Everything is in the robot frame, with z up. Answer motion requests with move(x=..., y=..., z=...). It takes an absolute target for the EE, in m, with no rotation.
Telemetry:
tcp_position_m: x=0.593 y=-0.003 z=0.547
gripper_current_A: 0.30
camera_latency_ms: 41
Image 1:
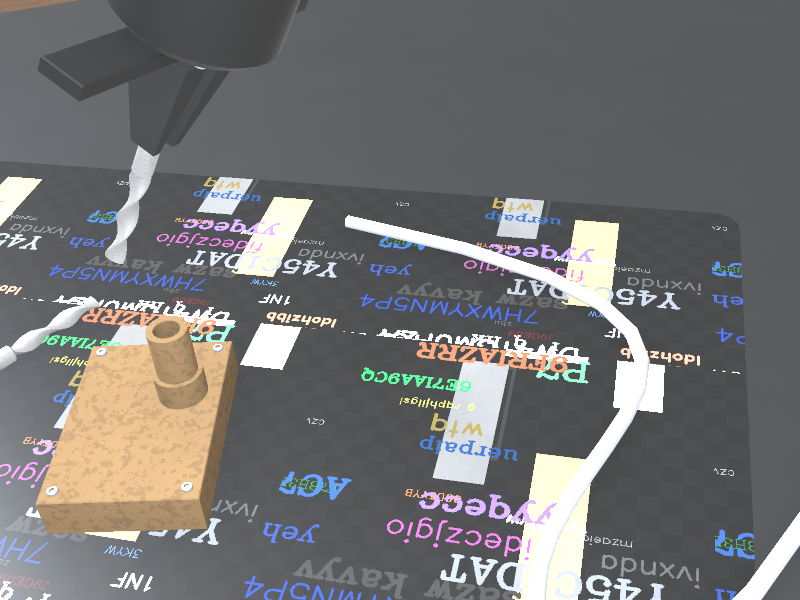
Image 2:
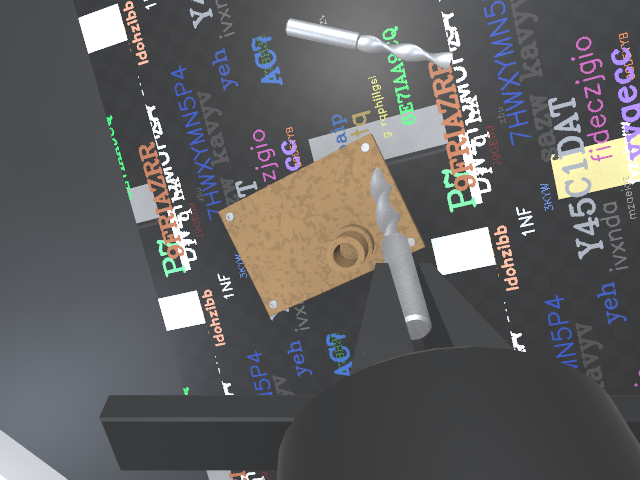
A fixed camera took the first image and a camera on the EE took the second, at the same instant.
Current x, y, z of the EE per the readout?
x=0.593 y=-0.003 z=0.547
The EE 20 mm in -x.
move(x=0.573, y=-0.003, z=0.547)
